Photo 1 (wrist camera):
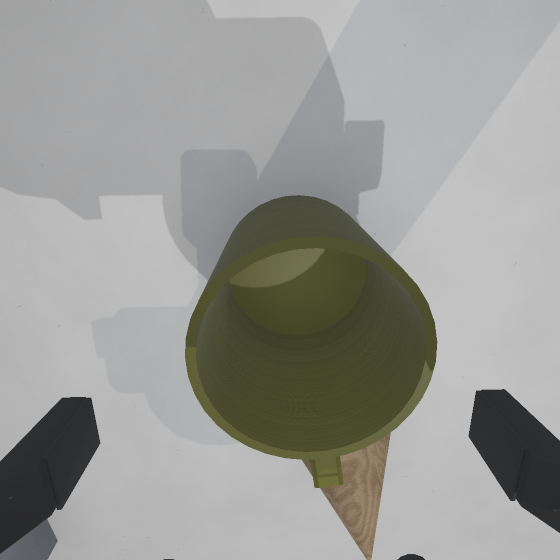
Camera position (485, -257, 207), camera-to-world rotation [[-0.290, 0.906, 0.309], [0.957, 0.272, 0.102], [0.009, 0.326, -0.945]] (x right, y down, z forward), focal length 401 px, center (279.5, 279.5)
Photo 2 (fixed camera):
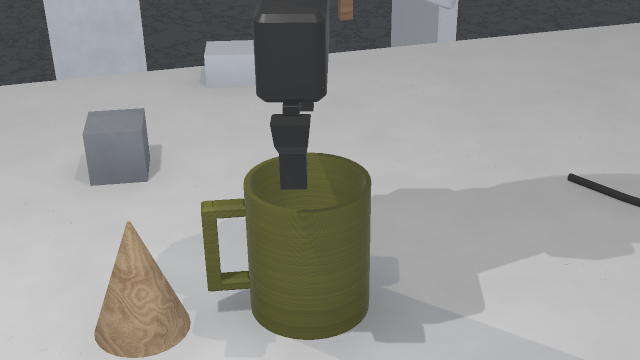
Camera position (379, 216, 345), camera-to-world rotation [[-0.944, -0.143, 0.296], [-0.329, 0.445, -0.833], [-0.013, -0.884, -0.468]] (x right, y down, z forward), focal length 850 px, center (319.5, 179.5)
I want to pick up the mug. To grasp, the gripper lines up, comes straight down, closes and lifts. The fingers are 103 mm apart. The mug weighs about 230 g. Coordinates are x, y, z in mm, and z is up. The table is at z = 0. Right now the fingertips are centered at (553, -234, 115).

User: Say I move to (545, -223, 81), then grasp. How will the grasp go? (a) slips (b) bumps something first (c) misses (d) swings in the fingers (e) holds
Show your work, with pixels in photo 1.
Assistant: Open fingertips: (173, 347) and (465, 342)
Their height above the table: 81 mm
Way in: clear.
The fingers overlap it by 13 mm from their tips.
Width at the pads: 80 mm
Once gripped, the pads press on it head-on.
Weight: about 230 g
Center of mass: (302, 310), 4 mm horizontally from the middle of where it's gripped
The pads can hold that.
Answer: e
